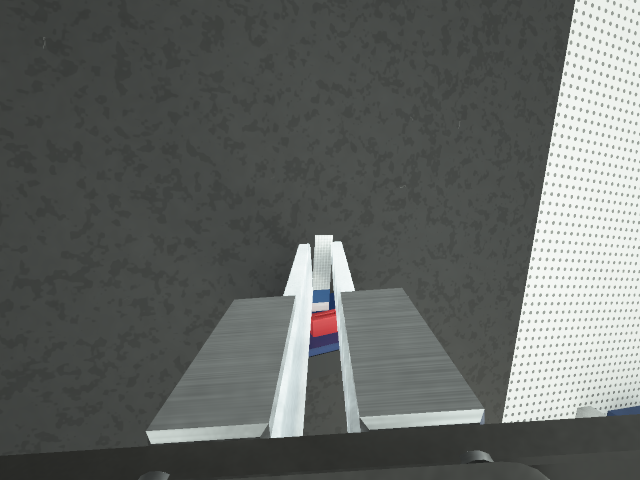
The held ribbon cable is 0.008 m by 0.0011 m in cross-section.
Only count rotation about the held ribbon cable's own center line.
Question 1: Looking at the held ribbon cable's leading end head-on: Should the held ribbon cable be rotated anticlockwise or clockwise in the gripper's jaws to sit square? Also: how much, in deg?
17° anticlockwise
